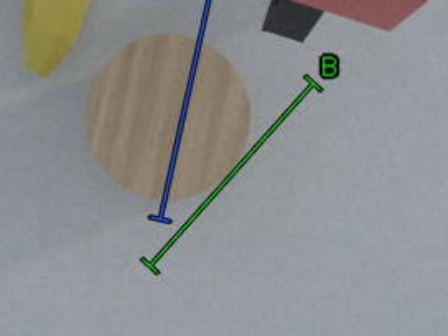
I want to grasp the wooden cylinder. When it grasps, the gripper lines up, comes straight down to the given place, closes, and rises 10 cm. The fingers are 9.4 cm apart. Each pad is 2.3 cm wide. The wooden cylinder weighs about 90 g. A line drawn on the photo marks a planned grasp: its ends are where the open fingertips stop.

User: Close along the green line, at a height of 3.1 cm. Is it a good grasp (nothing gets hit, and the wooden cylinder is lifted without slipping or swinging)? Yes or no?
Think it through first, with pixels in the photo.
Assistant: Open fingertips: (149, 265) and (313, 83)
Way in: clear.
The fingers overlap it by 2.2 cm from their tips.
They meet a corner or a slope.
That's too steep for friction to hold.
Answer: No
